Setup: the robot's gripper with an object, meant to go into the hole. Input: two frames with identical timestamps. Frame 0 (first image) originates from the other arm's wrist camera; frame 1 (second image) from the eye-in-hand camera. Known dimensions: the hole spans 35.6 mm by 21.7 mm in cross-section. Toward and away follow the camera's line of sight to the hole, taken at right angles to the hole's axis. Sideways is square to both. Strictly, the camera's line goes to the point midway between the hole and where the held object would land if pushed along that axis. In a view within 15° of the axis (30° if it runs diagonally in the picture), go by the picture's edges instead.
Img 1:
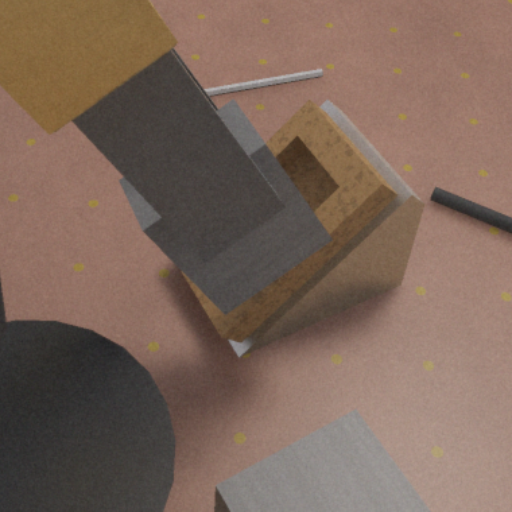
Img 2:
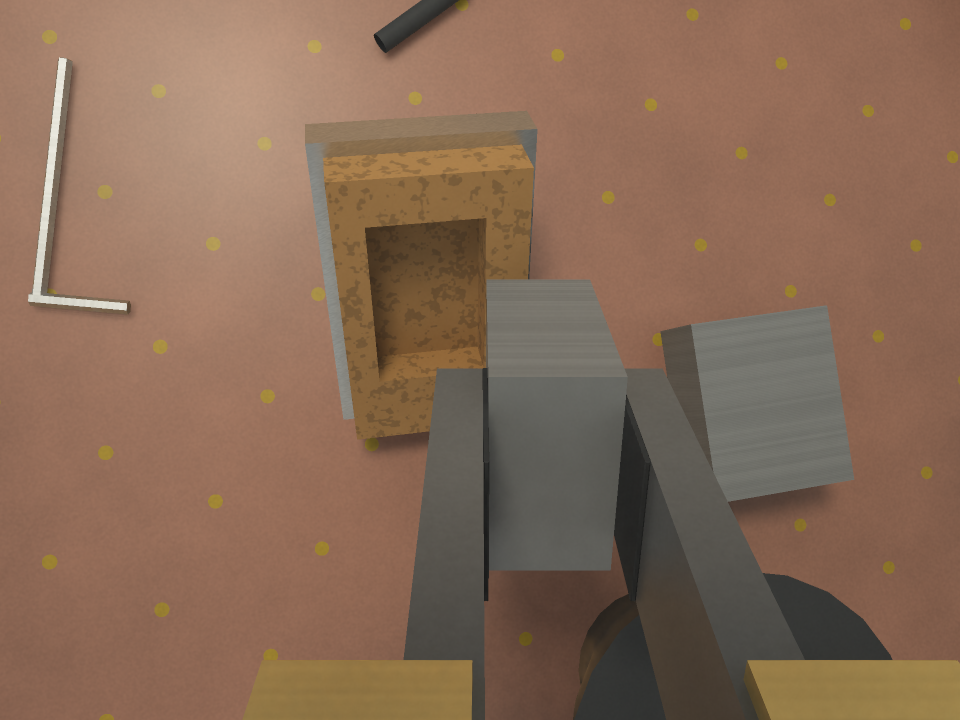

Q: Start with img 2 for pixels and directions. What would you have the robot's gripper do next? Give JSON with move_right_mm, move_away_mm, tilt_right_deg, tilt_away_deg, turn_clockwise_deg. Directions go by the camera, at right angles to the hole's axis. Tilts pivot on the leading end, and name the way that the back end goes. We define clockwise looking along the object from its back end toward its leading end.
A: {"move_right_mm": -16.2, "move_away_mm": -9.6, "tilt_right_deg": 6, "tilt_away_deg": 16, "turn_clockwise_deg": -1}
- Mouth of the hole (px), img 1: (272, 205)
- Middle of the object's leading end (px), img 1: (264, 253)
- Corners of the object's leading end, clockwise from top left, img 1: (199, 265), (301, 194), (333, 239), (225, 315)
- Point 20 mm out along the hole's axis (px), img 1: (231, 183)
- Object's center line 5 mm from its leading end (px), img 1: (255, 243)
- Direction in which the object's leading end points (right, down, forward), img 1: [0.43, 0.56, 0.70]
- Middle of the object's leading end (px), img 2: (535, 361)
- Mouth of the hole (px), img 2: (429, 305)
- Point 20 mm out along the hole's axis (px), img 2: (443, 370)
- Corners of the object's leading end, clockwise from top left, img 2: (486, 279), (590, 279), (580, 436), (485, 436)
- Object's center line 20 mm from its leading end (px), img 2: (543, 413)
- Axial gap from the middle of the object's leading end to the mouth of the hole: 13.5 mm
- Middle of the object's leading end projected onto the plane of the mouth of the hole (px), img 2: (520, 319)
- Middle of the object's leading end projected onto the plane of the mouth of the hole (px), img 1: (291, 265)
